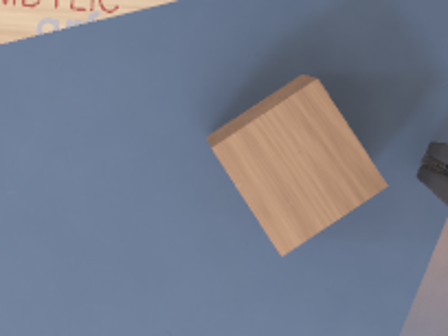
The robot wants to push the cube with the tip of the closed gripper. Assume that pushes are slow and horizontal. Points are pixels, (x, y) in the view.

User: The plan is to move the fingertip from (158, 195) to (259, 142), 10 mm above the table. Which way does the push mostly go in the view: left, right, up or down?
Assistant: right

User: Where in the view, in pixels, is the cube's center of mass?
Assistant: (292, 160)

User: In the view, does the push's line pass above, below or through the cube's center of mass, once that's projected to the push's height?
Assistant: Above it

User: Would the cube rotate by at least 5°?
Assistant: Yes
